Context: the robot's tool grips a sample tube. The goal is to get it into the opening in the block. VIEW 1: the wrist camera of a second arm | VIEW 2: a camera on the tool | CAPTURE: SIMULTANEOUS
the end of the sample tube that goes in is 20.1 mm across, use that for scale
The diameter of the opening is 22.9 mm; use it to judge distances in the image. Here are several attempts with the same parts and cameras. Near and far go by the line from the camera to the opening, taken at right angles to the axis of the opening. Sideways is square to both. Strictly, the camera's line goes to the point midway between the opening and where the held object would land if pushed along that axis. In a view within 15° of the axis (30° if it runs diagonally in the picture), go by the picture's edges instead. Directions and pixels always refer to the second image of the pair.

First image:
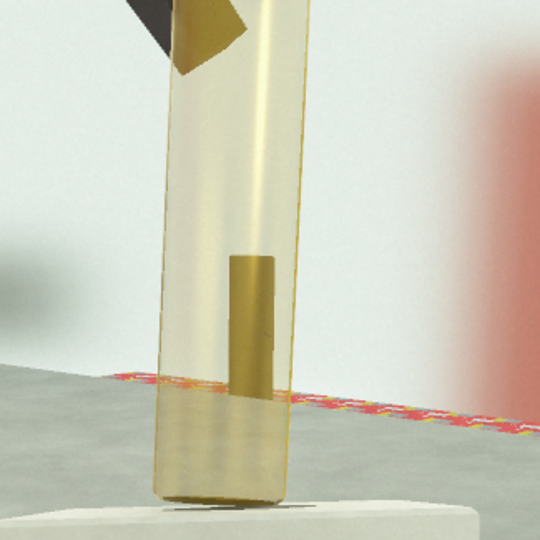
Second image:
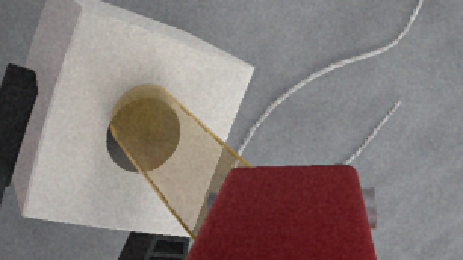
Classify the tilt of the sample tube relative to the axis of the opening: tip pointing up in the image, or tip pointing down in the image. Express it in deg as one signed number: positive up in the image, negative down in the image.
4.9

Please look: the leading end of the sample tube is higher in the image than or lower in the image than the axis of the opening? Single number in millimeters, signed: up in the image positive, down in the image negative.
7
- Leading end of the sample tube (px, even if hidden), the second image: (142, 116)
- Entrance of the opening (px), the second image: (144, 136)
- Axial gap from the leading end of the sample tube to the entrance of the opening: 1 mm

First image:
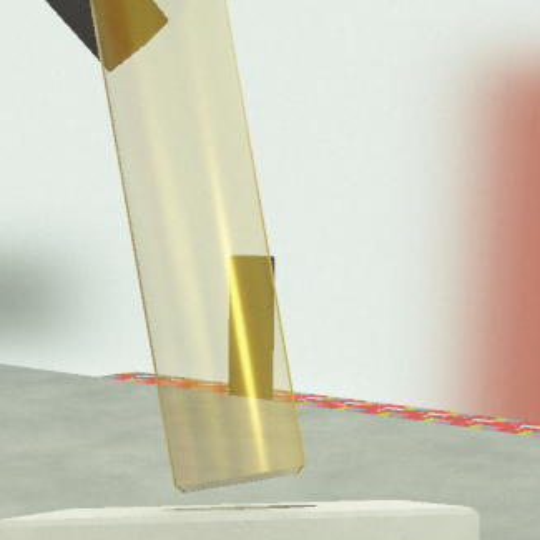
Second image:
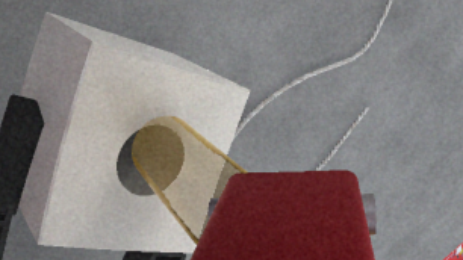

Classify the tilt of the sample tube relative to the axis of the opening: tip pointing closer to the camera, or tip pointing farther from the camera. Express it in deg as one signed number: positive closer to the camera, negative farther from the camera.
-7.3

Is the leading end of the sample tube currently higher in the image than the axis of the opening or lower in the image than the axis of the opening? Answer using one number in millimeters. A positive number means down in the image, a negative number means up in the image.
-5
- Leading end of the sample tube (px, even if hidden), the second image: (163, 147)
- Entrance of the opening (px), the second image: (151, 161)
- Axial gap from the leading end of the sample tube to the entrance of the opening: 4 mm

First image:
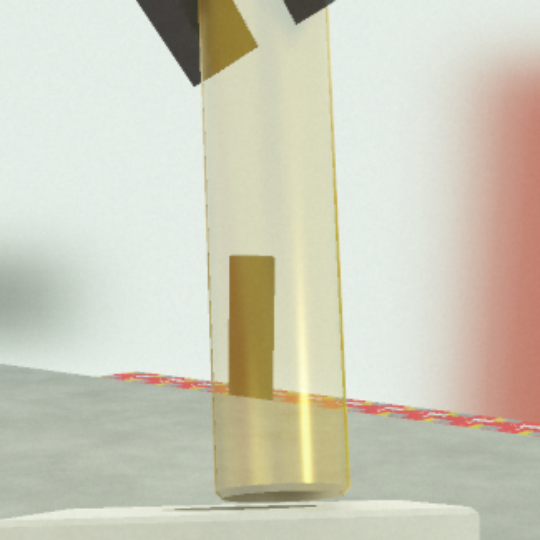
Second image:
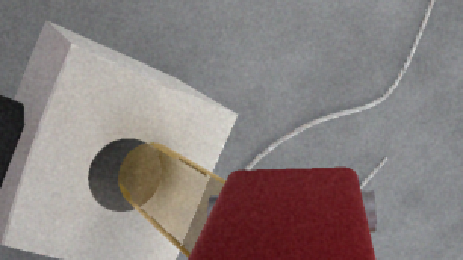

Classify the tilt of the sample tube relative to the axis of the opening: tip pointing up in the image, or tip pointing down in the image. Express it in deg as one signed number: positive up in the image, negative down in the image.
-5.3

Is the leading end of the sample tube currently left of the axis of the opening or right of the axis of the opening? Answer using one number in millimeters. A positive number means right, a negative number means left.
7
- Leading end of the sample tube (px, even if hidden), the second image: (149, 175)
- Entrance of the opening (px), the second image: (125, 175)
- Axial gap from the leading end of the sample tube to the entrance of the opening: 1 mm

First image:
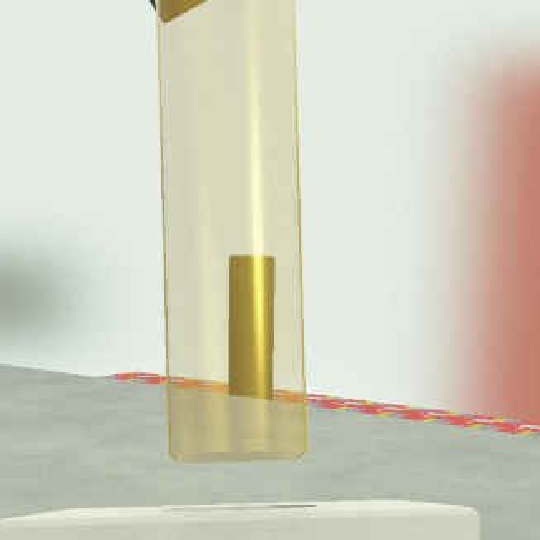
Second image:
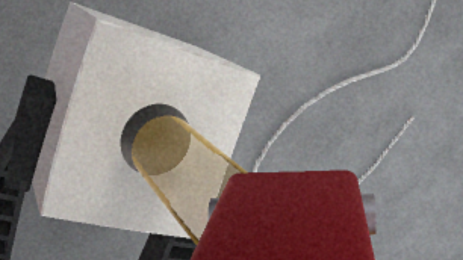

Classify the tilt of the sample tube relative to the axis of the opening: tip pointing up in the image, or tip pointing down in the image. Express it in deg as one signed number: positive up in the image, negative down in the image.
0.0

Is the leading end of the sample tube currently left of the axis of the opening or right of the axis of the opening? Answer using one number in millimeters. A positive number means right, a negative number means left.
0

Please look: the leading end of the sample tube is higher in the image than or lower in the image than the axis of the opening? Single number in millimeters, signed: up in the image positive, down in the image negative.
0
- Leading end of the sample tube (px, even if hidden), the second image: (163, 147)
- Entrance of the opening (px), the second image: (156, 140)
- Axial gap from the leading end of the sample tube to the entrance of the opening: 7 mm

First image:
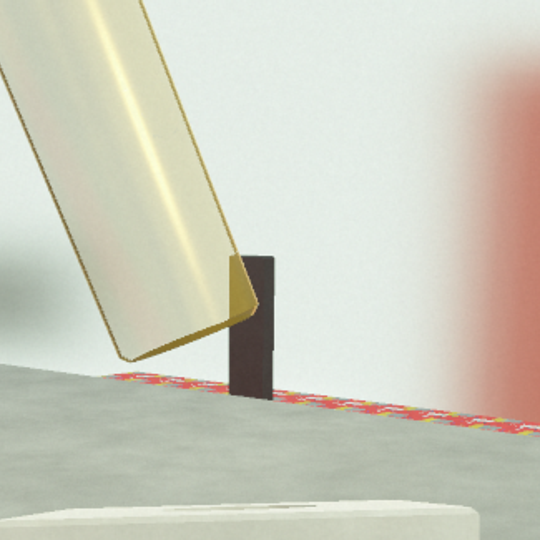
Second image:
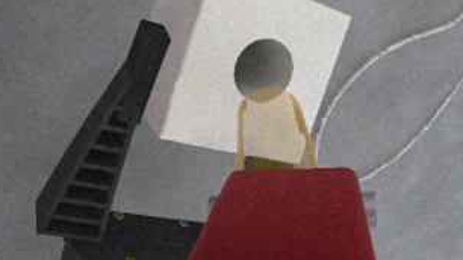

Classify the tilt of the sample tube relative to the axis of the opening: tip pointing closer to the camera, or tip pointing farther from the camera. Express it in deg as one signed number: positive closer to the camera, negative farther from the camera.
-17.2

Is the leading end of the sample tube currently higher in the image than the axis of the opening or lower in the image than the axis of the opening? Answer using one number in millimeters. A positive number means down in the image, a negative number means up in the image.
12

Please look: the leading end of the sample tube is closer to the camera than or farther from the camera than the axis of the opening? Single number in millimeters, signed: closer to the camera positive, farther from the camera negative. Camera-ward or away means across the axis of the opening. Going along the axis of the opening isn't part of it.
3
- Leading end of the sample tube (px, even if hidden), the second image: (269, 116)
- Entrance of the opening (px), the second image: (264, 70)
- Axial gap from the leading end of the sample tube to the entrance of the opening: 23 mm

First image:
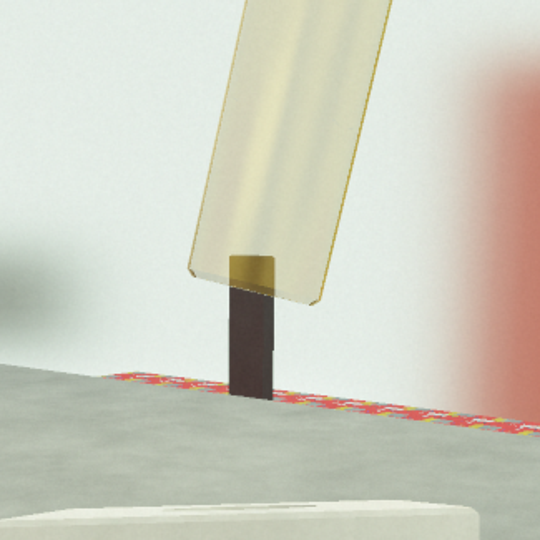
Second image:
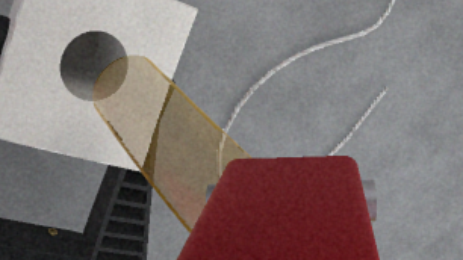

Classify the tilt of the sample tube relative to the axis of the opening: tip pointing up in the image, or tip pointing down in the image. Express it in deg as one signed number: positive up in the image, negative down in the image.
15.7

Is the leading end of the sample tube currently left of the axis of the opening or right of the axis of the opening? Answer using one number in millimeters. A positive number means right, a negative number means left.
3

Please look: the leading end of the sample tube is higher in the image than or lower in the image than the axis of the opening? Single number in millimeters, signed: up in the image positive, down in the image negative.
0
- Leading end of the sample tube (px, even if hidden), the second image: (125, 88)
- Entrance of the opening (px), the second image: (94, 66)
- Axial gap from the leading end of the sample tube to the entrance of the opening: 32 mm
